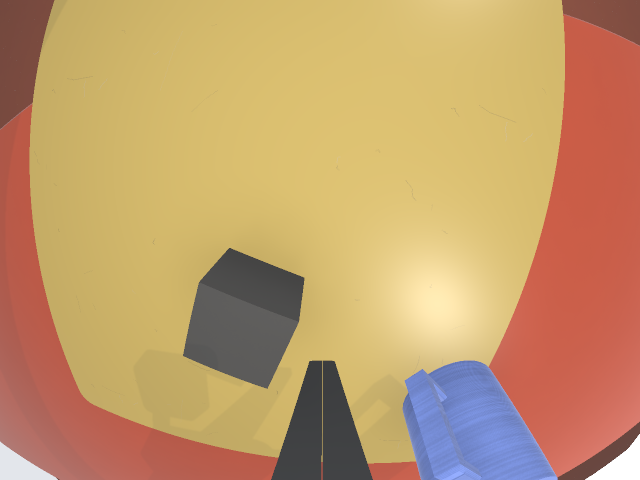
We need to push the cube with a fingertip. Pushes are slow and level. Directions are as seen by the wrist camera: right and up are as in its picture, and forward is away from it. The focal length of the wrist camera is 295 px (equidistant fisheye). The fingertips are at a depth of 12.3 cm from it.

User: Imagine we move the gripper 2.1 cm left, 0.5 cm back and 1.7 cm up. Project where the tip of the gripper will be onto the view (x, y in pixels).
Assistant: (272, 330)

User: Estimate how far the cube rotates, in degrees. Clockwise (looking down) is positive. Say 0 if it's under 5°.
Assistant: -18

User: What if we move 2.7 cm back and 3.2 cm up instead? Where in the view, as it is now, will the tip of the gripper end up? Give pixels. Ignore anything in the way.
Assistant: (322, 307)
